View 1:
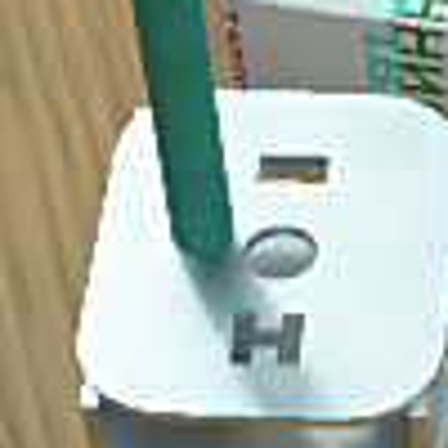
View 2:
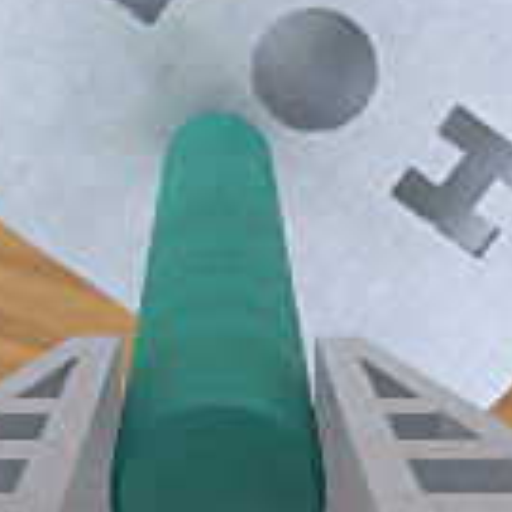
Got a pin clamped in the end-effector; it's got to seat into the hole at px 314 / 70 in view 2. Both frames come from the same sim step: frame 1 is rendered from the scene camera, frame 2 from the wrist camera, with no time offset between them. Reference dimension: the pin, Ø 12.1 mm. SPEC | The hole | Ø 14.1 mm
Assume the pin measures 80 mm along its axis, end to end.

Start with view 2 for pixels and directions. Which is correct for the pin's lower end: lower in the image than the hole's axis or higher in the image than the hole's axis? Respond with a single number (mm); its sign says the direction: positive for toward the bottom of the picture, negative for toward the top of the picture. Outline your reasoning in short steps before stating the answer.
Tip at (218, 164), hole at (314, 70)
Gap along the axis ≈ 1.1 mm
Pushed straight in, it lands at (218, 161)
Its miss has a component of 91.1 px toward the bottom of the picture
Scale that way ≈ 8.82 px/mm
Offset = 91.1 / 8.82 = 10.3 mm
So: +10.3
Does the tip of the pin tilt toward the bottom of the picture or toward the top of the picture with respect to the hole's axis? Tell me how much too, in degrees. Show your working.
Tip at (218, 164)
50 mm back along its center line: (218, 313)
If it were straight, that would be at (218, 313)
The difference has a component of 0.0 px toward the bottom of the picture
At about 12.62 px/mm, that's 0.0 / 12.62 = 0.0 mm
Its rear end leans asin(0.0 / 50) = 0° that way
So: 0°
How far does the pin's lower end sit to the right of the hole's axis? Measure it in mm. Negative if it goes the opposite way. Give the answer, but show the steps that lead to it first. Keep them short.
Tip at (218, 164), hole at (314, 70)
Gap along the axis ≈ 1.1 mm
Pushed straight in, it lands at (218, 161)
Its miss has a component of 96.0 px to the left
Scale that way ≈ 8.98 px/mm
Offset = 96.0 / 8.98 = 10.7 mm
So: -10.7
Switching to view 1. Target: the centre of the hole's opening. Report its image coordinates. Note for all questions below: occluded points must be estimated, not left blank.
(280, 252)
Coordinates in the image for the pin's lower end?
(203, 235)
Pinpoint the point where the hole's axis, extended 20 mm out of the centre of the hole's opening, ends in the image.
(270, 170)
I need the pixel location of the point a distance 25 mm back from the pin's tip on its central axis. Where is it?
(187, 131)
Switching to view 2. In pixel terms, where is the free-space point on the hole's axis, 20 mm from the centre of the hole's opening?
(328, 104)
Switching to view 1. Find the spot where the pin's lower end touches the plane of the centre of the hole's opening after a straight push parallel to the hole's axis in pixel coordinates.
(204, 239)
